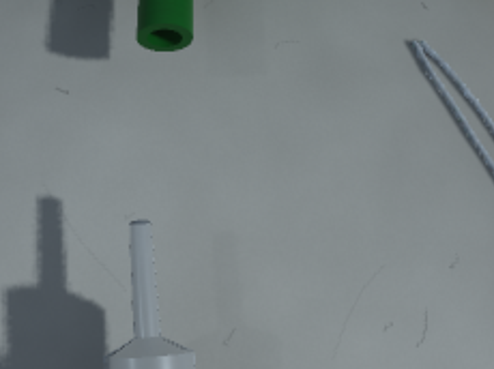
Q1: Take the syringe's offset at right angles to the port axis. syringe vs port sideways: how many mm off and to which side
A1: 4.0 mm, left

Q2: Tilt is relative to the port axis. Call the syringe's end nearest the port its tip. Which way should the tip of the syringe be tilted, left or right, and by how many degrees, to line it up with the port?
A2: Right, 4 degrees

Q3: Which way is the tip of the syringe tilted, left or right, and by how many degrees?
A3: Left, 4 degrees
